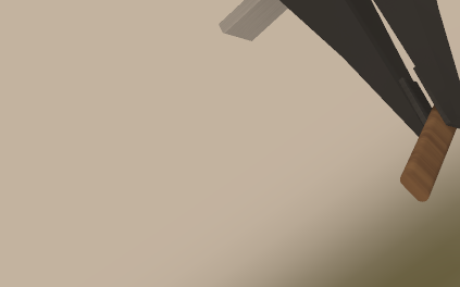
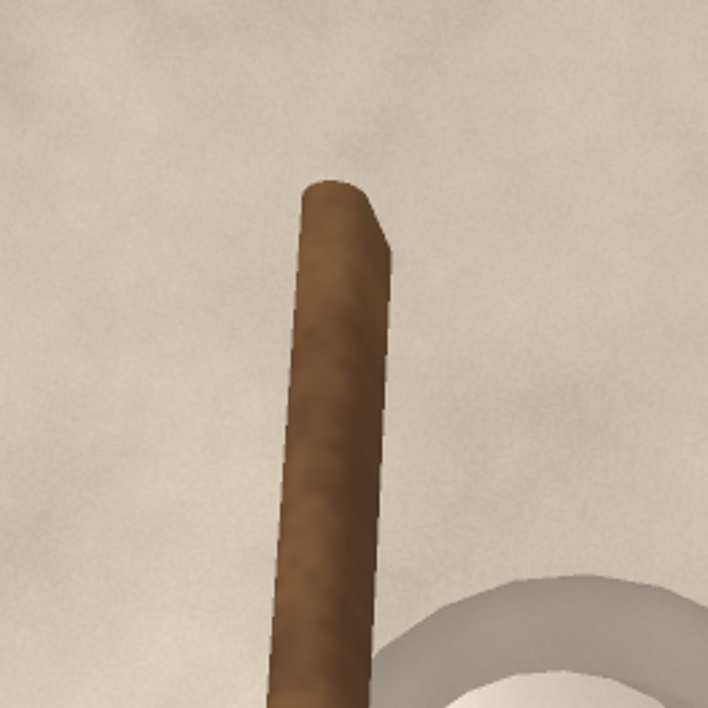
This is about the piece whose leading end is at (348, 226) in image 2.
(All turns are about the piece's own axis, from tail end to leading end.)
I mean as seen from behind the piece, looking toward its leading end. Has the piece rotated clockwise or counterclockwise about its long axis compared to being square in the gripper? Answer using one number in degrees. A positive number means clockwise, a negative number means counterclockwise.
0

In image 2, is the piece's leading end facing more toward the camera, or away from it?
Away

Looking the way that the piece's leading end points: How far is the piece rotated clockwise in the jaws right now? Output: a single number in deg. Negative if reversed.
0

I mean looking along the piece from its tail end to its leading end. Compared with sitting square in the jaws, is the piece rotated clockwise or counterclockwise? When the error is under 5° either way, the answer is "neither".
neither
